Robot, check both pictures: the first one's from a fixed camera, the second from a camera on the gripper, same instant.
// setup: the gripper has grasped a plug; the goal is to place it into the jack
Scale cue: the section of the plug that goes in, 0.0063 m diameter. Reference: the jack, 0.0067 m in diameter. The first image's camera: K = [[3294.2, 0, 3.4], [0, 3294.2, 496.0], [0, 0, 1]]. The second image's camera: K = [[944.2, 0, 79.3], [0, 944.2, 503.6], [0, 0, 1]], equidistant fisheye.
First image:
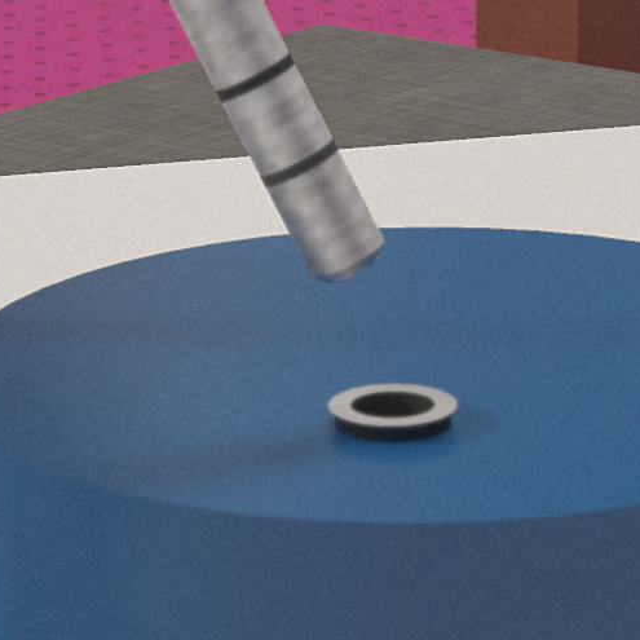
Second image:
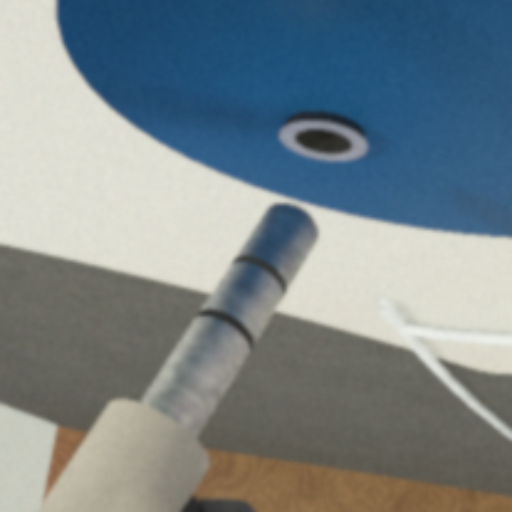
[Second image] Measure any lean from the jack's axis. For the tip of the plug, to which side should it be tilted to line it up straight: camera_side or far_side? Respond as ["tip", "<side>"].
["tip", "camera_side"]

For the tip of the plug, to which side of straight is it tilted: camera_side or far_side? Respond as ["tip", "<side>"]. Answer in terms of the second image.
["tip", "far_side"]

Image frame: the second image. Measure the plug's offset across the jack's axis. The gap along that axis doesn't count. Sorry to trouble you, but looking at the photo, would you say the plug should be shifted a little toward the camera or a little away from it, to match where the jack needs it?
away

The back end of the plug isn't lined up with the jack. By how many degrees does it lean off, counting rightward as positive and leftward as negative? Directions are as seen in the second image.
-18.4°

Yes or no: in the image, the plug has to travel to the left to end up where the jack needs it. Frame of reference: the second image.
No
